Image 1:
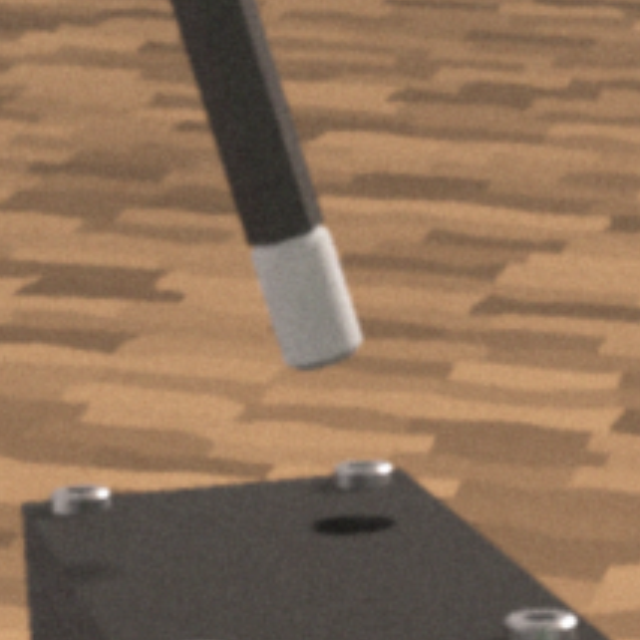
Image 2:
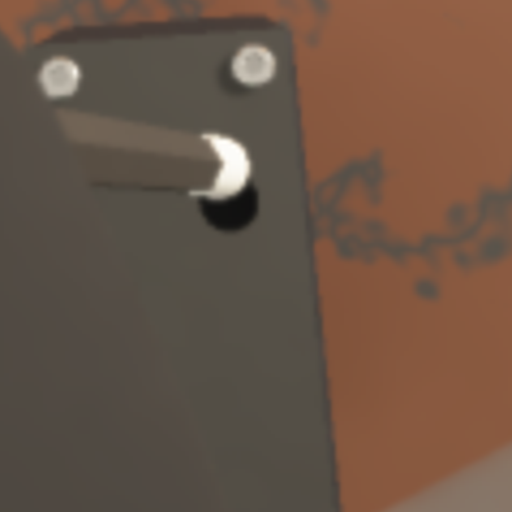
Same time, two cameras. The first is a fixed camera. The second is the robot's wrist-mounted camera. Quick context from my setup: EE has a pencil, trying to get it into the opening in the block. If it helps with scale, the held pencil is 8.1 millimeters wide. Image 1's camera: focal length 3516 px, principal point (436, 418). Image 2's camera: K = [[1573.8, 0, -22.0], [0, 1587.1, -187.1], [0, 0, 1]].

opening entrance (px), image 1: (351, 525)
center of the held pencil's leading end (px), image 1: (326, 360)
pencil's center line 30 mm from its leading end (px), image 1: (236, 75)
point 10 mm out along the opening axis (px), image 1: (346, 426)
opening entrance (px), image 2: (228, 201)
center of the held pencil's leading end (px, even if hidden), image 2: (221, 167)
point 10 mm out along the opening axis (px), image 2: (229, 198)
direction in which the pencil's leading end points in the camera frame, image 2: [0.39, 0.23, 0.89]
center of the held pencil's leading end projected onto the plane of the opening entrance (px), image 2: (220, 173)
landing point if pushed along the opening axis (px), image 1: (333, 517)

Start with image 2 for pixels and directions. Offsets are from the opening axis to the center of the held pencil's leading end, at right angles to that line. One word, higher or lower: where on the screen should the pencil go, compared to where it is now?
lower

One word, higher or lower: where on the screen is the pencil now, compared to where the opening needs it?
higher

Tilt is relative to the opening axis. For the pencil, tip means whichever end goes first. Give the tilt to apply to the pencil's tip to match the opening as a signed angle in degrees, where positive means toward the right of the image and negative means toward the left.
-15°

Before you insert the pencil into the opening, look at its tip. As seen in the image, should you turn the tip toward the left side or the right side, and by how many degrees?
The left side, 15 degrees
